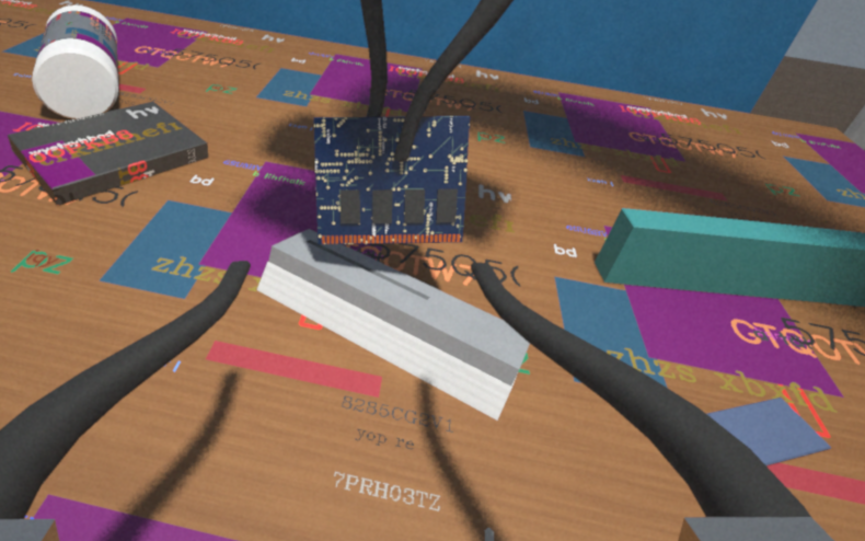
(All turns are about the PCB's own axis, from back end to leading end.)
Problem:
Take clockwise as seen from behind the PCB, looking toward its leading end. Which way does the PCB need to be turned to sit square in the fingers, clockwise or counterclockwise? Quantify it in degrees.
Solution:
clockwise, 29 degrees

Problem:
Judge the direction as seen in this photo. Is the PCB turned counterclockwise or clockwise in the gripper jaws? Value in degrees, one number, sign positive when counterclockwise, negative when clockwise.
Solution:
29

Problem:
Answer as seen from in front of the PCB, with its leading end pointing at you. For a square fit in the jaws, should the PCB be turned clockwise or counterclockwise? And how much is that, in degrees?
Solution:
counterclockwise, 29 degrees

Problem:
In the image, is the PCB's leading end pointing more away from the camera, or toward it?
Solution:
away

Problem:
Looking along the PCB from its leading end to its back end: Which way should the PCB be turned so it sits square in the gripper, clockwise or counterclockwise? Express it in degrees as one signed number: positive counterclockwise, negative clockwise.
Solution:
29
